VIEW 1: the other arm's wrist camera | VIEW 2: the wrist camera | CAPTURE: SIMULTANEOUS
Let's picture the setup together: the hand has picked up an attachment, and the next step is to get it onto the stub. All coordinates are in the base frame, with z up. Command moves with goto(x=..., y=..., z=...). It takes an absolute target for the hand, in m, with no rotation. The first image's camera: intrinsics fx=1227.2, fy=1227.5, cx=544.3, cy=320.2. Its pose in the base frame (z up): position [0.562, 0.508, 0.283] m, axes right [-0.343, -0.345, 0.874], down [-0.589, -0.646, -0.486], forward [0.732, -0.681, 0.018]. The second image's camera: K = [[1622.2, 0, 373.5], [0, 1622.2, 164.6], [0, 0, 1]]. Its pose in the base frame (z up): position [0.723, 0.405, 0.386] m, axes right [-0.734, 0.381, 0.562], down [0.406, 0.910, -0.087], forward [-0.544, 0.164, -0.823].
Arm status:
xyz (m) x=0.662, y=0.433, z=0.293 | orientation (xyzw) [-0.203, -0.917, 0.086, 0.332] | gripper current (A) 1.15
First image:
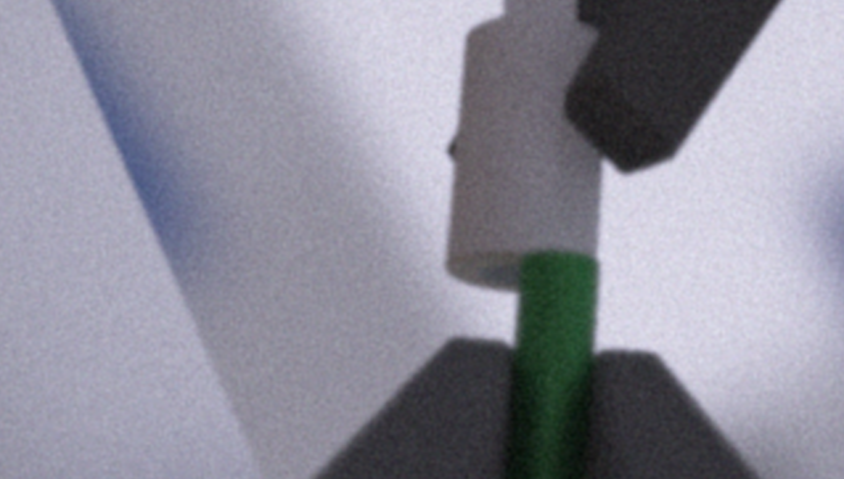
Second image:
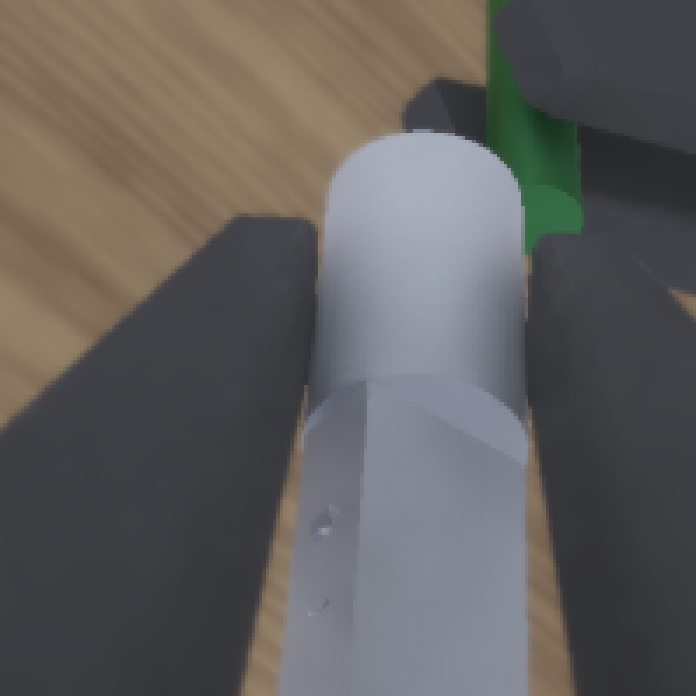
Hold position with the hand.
goto(x=0.662, y=0.433, z=0.293)
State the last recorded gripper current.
1.15 A
